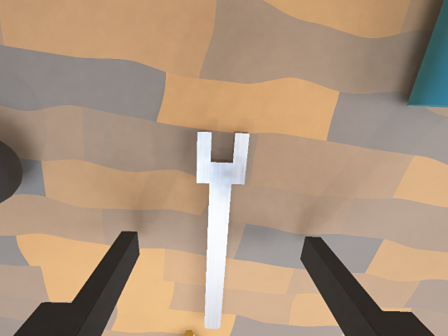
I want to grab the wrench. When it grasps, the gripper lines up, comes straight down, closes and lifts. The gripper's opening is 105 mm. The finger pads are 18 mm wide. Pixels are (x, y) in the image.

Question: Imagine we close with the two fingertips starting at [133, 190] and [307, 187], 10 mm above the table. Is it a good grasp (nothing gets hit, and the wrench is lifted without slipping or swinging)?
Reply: No.
